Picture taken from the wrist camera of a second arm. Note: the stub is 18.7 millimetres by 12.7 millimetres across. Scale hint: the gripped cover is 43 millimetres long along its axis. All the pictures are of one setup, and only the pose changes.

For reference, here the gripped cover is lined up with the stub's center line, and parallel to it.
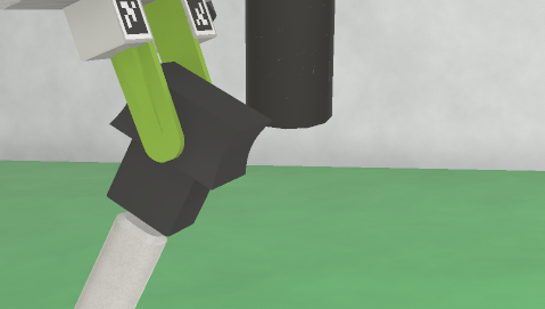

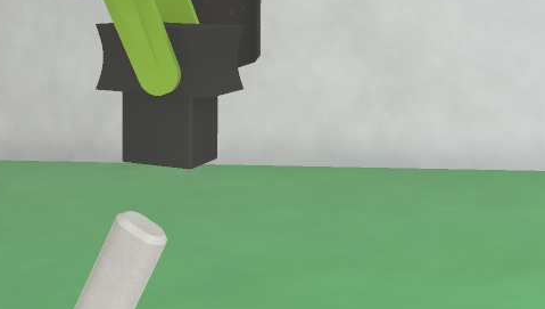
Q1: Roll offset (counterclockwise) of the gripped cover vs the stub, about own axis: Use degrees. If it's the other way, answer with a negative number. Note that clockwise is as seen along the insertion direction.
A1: -0.8

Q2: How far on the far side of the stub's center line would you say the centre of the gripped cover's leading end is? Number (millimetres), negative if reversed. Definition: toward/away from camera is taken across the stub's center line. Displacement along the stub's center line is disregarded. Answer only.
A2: +1.5

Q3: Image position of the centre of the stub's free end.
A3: (144, 223)

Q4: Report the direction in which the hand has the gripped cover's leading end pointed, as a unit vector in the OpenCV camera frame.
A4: [-0.02, 0.99, 0.11]

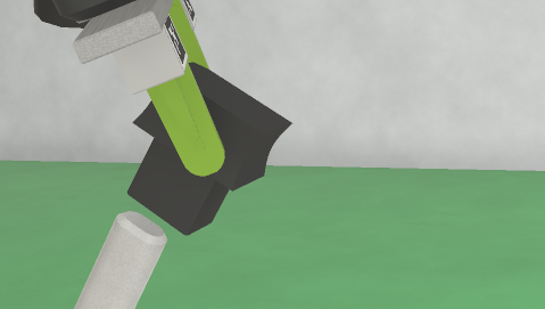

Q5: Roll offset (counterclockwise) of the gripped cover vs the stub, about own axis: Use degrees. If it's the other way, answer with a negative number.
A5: -0.4

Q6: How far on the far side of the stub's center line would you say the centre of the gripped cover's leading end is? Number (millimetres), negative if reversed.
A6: +3.1

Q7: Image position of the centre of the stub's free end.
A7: (144, 223)

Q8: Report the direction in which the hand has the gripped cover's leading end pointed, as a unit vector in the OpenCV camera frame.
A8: [-0.46, 0.86, 0.24]

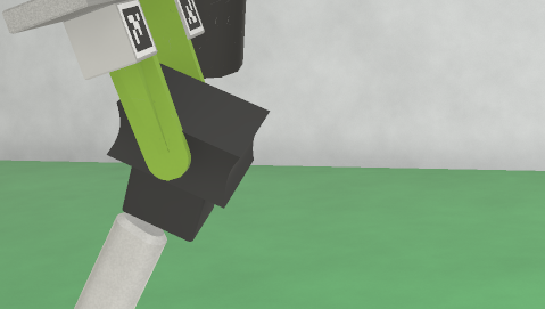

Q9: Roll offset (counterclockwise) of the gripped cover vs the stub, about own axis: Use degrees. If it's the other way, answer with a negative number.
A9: +11.2

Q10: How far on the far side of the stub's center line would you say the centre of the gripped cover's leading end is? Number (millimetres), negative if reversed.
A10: +1.7

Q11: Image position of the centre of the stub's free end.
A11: (144, 223)

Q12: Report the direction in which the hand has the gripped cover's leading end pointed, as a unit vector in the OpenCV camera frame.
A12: [-0.26, 0.79, 0.56]

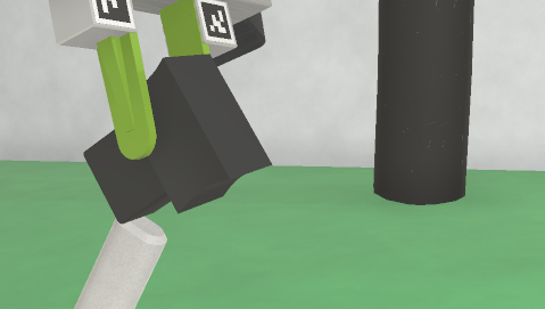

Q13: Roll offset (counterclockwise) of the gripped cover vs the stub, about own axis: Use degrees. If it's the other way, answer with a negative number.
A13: -4.5

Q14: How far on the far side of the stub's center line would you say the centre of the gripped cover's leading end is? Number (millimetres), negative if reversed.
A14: -8.0

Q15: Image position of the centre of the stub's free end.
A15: (144, 223)

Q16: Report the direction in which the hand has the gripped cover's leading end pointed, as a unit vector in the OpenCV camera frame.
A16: [-0.75, 0.52, 0.40]

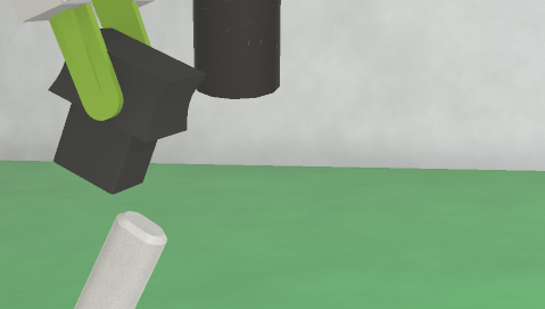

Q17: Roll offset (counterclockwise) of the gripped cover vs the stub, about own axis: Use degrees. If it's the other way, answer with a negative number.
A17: -1.0

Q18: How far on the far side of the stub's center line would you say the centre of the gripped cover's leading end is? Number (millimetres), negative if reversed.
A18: +10.4

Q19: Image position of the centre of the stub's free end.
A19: (144, 223)

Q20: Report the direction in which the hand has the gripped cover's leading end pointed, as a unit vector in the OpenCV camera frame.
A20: [-0.34, 0.91, 0.23]

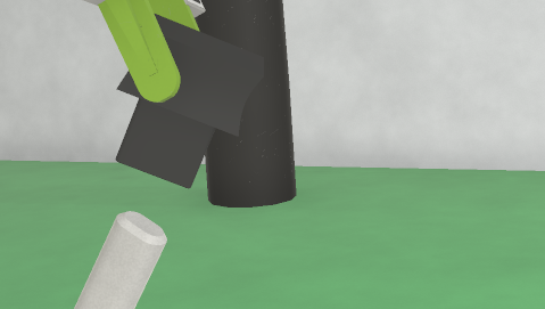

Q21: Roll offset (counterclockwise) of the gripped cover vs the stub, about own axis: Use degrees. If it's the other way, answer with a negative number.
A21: +23.8

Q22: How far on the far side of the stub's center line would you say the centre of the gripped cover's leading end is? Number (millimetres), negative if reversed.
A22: +1.4

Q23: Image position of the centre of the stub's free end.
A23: (144, 223)

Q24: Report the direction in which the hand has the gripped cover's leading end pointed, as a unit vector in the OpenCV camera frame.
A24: [-0.39, 0.90, 0.21]

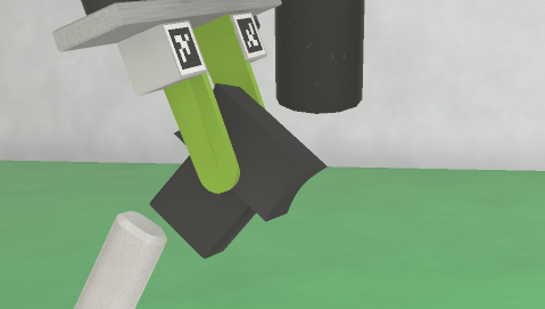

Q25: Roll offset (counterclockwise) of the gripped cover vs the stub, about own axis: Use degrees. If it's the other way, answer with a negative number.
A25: +0.5

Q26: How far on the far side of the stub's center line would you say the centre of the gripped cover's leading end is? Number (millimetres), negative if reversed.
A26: -4.3

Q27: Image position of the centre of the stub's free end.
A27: (144, 223)

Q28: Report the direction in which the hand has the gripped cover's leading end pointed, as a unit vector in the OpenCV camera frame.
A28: [-0.64, 0.76, 0.12]
